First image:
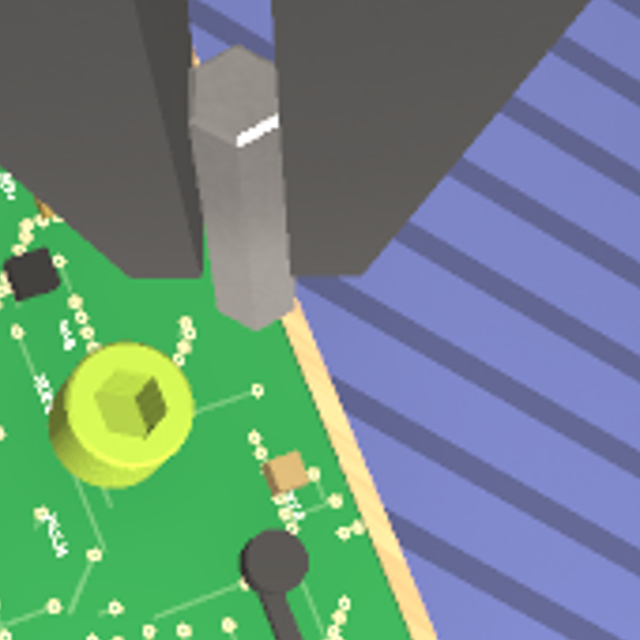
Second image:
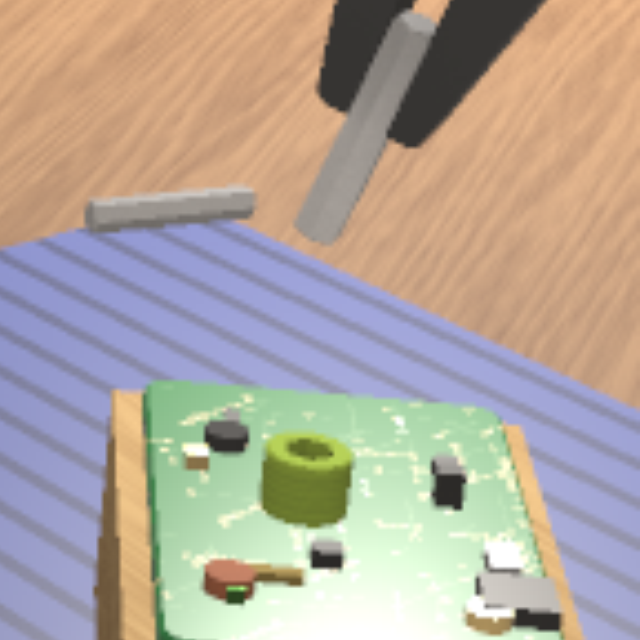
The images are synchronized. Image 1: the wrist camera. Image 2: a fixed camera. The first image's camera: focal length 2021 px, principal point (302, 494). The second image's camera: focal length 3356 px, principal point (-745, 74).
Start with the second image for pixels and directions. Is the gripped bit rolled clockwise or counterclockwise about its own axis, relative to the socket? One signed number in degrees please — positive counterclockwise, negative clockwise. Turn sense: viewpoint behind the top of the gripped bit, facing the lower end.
-23

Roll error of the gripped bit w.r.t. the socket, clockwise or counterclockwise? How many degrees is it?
23° clockwise

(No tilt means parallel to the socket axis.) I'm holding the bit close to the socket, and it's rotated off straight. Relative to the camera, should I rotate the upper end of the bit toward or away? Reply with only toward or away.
away

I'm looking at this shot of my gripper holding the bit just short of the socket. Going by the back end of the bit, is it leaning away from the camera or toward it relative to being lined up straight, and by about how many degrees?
Toward the camera, 7°

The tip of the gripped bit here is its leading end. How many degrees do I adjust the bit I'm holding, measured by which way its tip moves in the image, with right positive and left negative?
17°

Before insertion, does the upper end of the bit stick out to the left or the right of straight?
right

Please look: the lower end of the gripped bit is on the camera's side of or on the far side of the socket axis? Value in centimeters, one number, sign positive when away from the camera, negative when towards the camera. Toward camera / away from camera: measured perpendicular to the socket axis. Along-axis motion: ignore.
+0.01
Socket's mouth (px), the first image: (131, 403)
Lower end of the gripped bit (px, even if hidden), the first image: (256, 291)
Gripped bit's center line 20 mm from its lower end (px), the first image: (247, 198)
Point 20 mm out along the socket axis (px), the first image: (180, 348)
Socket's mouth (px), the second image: (309, 449)
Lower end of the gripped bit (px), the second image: (315, 232)
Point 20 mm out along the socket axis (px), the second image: (323, 330)
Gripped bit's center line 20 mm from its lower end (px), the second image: (369, 124)
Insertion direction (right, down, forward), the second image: [0.01, 0.94, 0.35]
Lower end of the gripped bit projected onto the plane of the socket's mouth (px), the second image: (291, 446)
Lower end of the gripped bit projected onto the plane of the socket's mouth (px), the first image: (156, 398)
